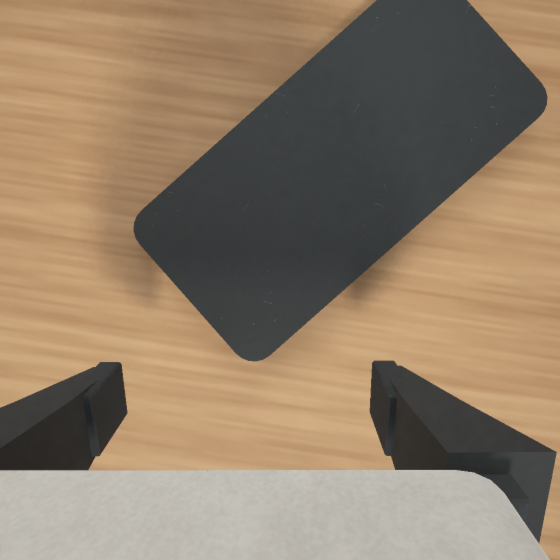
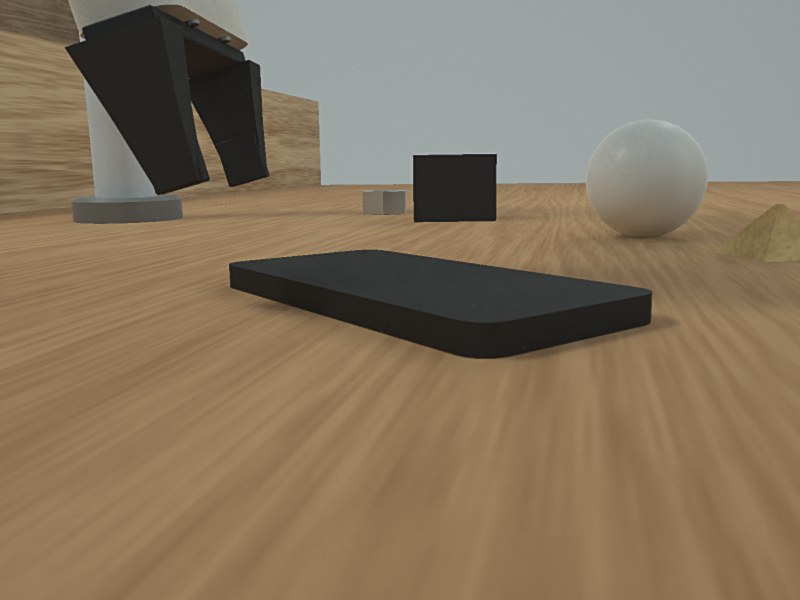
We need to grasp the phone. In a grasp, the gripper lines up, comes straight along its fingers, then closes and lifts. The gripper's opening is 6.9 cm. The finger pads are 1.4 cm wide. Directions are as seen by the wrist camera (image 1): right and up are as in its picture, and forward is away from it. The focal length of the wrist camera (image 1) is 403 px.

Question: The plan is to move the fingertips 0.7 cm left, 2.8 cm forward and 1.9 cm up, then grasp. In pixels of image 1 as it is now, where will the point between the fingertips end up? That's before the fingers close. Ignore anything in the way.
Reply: [234, 313]

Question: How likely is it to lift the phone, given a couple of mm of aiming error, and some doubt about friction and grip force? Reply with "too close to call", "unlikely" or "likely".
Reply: unlikely

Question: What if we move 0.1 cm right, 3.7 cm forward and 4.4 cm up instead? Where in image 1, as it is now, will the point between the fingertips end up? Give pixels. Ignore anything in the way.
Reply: [256, 243]

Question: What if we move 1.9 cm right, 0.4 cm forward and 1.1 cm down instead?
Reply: [314, 421]
